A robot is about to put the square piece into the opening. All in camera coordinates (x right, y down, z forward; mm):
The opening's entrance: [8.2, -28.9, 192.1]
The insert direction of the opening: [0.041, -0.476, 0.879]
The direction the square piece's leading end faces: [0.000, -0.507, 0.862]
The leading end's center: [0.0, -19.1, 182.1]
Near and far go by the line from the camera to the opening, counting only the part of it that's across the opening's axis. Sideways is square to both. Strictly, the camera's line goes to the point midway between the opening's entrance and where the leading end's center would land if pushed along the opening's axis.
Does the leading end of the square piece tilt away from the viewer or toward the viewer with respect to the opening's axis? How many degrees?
toward, 2 degrees

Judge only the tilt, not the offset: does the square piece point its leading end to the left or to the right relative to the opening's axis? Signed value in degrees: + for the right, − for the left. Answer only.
-2

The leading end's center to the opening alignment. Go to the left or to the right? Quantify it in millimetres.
right, 7.5 mm

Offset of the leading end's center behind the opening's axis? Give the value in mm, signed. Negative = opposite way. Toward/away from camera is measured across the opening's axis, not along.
4.2
